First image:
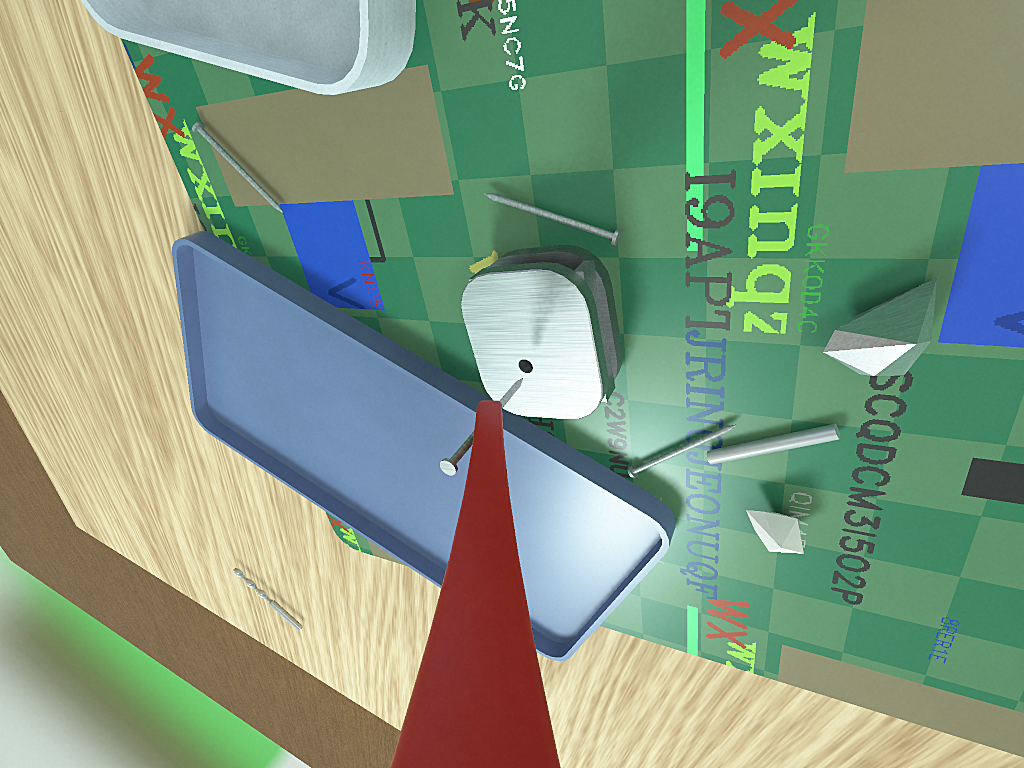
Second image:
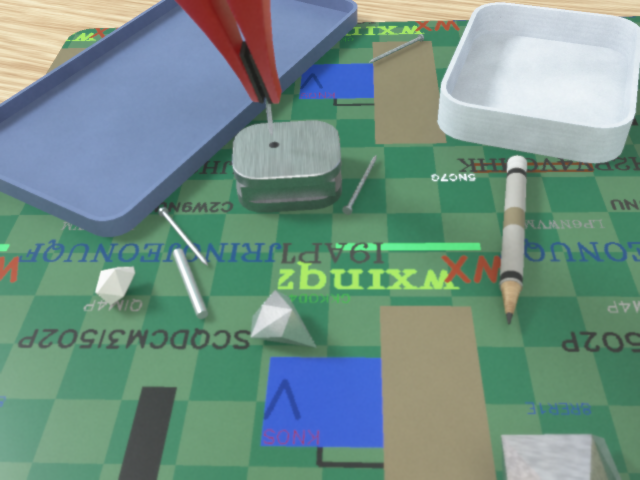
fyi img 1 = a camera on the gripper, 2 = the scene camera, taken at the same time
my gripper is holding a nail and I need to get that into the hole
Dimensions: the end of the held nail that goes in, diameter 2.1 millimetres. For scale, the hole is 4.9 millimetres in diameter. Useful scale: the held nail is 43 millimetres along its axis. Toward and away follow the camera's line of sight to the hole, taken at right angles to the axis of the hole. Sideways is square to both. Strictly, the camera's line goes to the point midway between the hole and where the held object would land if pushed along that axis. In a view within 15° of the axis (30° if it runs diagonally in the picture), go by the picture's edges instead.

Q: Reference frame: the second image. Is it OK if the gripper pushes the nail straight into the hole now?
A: No. Shift the nail 1.9 mm further from the camera. Then slide it straight in.
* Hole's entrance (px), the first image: [525, 366]
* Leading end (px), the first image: [522, 378]
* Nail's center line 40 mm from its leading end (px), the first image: [453, 460]
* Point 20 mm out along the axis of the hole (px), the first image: [495, 401]
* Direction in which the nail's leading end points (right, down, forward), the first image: [0.44, -0.51, 0.74]
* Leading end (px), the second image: [271, 136]
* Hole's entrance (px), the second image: [274, 144]
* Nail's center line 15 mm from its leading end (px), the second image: [268, 108]
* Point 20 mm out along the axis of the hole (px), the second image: [270, 108]
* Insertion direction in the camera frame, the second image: [0.04, 0.71, 0.71]
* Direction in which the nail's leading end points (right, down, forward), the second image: [0.04, 0.71, 0.71]
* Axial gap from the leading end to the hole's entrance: 6.5 mm
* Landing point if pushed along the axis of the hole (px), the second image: [273, 147]
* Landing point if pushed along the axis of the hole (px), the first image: [531, 367]
